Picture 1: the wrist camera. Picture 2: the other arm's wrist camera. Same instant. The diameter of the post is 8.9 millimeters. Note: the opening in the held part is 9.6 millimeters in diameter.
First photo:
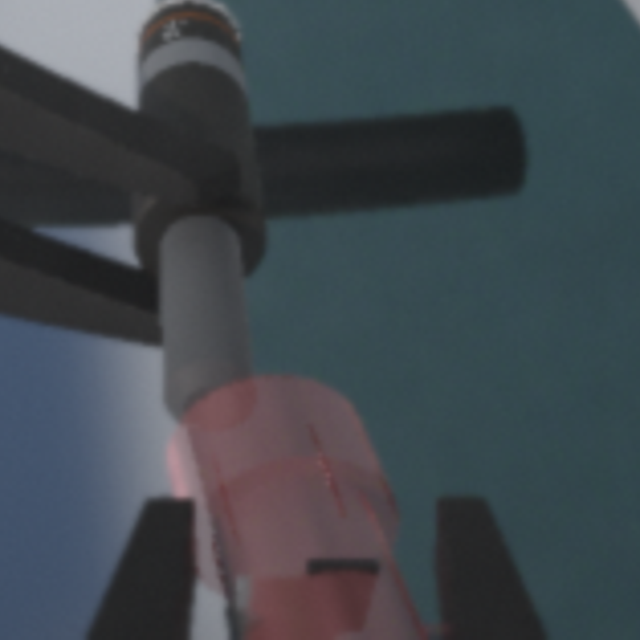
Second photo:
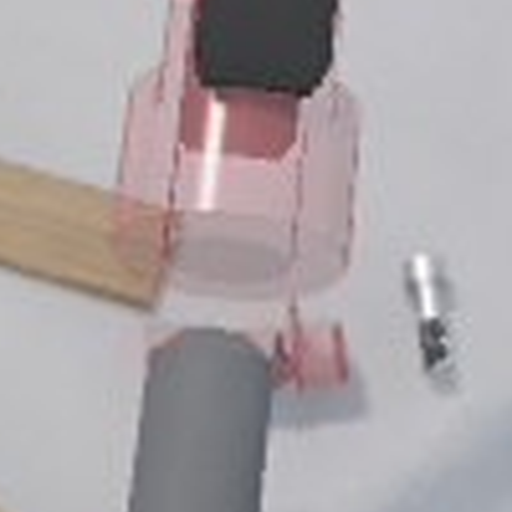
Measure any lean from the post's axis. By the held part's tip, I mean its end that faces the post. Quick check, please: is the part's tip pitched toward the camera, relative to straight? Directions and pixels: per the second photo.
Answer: Yes

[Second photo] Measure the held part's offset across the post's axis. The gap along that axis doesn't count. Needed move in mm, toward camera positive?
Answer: 4.7 mm

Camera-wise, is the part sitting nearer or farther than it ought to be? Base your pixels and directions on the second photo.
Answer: farther

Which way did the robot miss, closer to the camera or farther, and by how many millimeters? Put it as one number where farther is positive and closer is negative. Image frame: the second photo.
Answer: +4.7 mm
